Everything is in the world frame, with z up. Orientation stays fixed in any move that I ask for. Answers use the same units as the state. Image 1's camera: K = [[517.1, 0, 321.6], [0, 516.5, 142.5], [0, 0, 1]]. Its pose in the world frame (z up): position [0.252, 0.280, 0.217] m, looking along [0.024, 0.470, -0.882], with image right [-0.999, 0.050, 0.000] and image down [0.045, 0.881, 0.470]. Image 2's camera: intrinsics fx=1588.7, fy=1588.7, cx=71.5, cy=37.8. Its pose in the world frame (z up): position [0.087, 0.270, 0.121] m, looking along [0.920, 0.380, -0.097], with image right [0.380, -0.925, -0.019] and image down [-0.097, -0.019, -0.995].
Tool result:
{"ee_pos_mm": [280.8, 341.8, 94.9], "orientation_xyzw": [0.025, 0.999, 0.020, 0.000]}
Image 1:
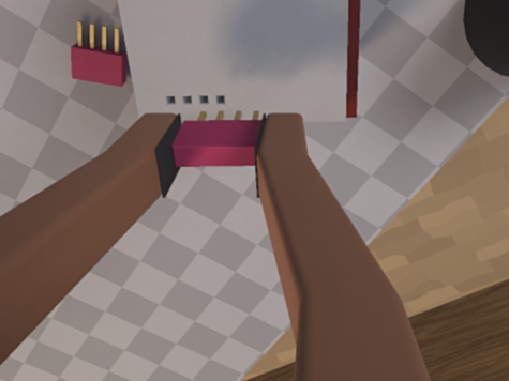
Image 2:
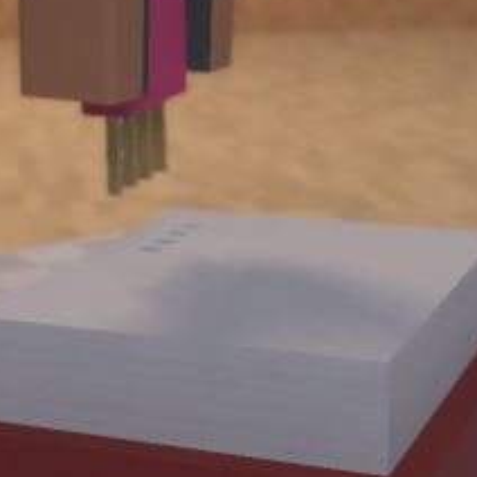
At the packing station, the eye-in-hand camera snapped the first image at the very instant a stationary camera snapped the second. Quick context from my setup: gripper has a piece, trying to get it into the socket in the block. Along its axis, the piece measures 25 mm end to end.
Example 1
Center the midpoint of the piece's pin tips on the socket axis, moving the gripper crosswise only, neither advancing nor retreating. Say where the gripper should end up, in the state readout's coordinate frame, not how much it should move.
[293.0, 341.3, 94.9]

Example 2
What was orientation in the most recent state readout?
[0.025, 0.999, 0.020, 0.000]

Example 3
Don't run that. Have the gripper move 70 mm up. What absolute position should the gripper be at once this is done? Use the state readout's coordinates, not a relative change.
[280.8, 341.8, 164.9]
